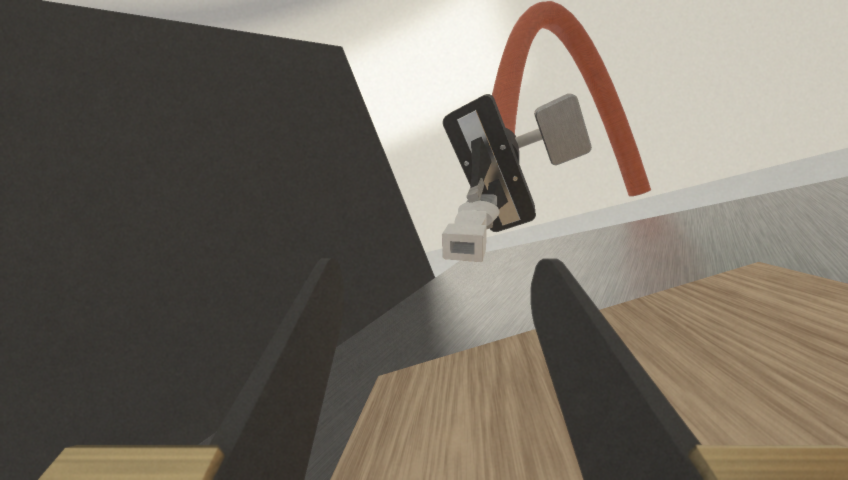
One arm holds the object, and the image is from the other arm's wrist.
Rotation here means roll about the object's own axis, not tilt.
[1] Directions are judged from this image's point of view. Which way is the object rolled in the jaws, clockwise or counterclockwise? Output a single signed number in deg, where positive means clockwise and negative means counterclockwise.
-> 23

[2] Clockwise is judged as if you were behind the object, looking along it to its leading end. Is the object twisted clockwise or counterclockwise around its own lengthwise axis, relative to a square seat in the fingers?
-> counterclockwise
